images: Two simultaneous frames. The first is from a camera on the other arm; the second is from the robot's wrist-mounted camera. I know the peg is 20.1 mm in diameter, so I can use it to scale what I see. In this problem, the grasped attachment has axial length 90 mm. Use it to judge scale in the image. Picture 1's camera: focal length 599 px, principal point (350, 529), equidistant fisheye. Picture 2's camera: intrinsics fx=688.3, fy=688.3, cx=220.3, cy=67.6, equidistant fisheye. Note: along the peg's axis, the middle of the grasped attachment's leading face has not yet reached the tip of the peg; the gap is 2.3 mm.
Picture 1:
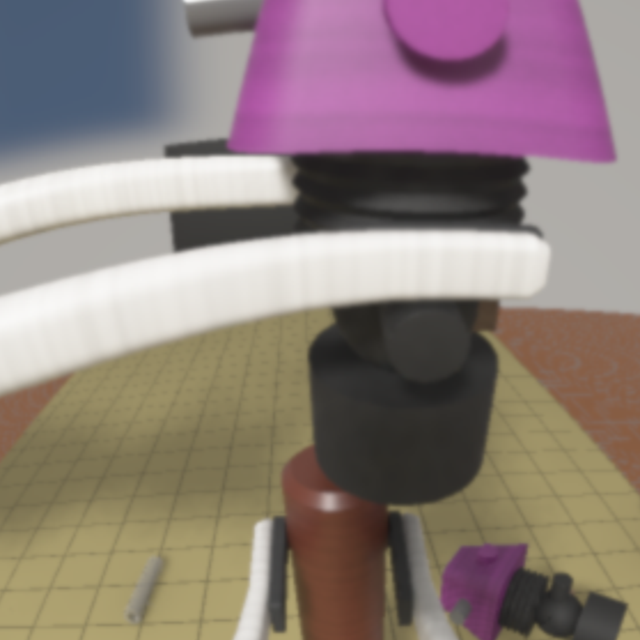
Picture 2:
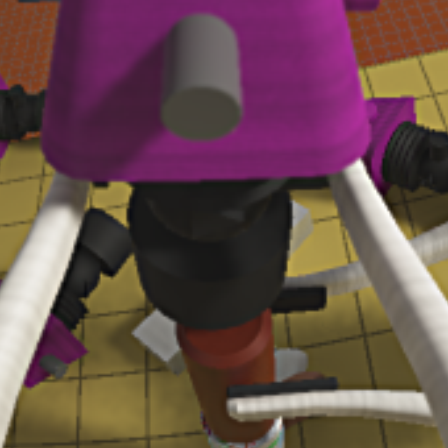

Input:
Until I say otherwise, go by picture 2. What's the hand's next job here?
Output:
Tilt the grasped attachment's tail end 4° left, pivoting on its leading end. Shift the grasped attachment 12.1 mm toward the camera. Then push it straight on.
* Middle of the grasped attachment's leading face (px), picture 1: (399, 446)
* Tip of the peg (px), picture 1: (334, 465)
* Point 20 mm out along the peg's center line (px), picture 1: (330, 367)
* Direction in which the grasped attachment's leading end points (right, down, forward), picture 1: [0.02, 0.67, 0.74]
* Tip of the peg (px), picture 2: (222, 319)
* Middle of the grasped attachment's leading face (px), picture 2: (212, 264)
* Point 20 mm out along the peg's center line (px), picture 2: (213, 270)
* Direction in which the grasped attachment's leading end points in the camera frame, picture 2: [0.01, 0.73, 0.68]
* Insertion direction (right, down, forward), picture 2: [0.09, 0.73, 0.68]
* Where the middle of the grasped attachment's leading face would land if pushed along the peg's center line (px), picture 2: (213, 270)
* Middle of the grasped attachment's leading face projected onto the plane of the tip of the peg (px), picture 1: (399, 456)
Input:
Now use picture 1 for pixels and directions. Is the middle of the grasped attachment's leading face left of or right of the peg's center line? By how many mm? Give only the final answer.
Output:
11.8 mm right
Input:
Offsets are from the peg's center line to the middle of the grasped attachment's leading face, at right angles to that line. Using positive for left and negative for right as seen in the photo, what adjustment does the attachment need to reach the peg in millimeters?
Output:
+11.8 mm
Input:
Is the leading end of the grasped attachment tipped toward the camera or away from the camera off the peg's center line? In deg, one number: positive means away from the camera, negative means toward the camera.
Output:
4
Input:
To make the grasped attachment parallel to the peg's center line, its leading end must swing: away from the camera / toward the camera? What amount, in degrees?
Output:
4° toward
